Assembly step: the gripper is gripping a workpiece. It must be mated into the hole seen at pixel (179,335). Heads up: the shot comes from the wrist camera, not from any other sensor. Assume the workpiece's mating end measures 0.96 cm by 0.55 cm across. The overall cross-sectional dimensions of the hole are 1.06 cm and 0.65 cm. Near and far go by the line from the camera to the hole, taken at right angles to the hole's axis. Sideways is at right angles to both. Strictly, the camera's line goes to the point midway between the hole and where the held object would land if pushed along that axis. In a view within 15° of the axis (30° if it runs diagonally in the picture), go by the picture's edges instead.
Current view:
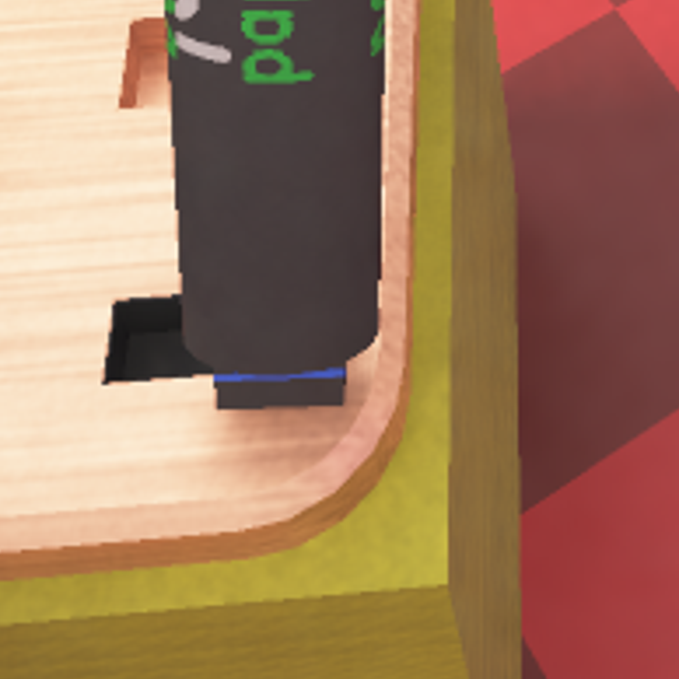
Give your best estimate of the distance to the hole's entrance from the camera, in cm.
17.8 cm
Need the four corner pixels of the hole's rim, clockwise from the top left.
(115,301), (250,290), (243,370), (104,382)
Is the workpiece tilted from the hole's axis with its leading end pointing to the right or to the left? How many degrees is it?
left, 10°
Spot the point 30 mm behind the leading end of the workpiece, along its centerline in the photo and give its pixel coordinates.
(277,98)
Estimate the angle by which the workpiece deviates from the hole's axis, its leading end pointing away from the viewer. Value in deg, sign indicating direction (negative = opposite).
-8
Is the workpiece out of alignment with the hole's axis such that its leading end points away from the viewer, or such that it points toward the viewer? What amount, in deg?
toward, 8°
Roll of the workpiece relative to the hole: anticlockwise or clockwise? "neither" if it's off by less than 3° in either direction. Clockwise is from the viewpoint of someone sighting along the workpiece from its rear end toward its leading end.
neither
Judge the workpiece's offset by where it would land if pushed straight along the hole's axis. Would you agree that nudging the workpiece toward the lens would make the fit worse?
Yes
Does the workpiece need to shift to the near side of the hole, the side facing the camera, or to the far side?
far
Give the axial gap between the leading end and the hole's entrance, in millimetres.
1.2 mm
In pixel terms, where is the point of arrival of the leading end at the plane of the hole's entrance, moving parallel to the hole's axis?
(284,384)
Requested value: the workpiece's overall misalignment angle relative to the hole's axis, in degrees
13°
